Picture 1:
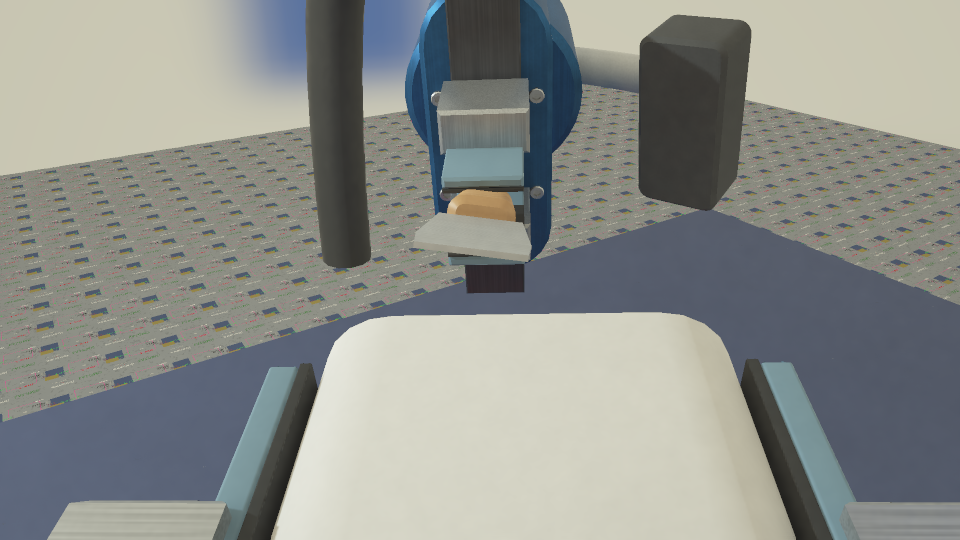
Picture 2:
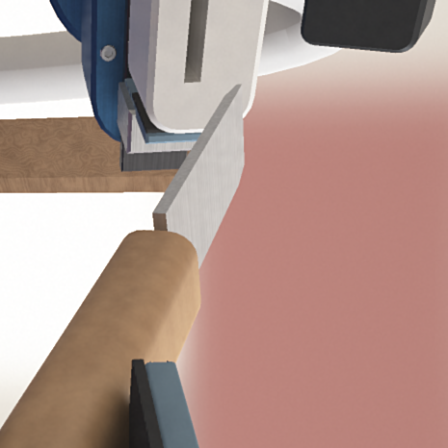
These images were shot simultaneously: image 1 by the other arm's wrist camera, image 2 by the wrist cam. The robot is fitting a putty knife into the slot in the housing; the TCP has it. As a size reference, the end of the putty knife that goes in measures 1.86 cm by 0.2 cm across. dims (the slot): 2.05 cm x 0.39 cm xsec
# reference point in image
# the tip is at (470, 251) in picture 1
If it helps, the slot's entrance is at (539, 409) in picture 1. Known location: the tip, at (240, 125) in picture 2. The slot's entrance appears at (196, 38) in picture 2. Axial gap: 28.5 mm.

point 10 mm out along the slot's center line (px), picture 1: (537, 352)
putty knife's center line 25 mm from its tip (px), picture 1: (476, 234)
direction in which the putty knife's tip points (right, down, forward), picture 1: [-0.03, 0.15, -0.99]
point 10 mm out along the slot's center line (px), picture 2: (206, 52)
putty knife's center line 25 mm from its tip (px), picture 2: (209, 182)
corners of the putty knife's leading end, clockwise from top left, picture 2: (236, 84), (241, 84), (244, 164), (239, 164)
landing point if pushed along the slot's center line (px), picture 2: (207, 77)
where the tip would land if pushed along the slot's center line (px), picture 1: (458, 387)

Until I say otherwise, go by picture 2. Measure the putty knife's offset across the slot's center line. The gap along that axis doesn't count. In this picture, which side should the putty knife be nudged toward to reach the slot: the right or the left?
It should be nudged toward the left.

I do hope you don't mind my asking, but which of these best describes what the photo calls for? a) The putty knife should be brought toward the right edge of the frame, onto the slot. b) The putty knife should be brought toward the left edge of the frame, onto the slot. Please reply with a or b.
b

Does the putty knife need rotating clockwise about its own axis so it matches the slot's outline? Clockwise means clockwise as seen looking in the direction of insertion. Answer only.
yes

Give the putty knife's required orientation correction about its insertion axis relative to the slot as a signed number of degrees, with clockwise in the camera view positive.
9°

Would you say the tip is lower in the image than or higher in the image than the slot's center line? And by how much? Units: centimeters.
0.90 cm lower

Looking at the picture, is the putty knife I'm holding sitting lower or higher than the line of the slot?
lower

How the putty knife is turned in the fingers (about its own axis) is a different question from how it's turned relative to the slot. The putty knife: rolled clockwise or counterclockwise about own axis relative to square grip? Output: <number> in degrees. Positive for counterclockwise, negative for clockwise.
9

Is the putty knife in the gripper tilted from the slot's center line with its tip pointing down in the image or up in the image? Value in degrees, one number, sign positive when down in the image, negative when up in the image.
-4

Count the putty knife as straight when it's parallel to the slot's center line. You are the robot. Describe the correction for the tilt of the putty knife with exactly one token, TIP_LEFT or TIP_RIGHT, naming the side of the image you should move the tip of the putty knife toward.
TIP_LEFT

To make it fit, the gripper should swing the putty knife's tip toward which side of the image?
Left

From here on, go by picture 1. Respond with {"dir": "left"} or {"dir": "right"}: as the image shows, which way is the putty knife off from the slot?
{"dir": "left"}
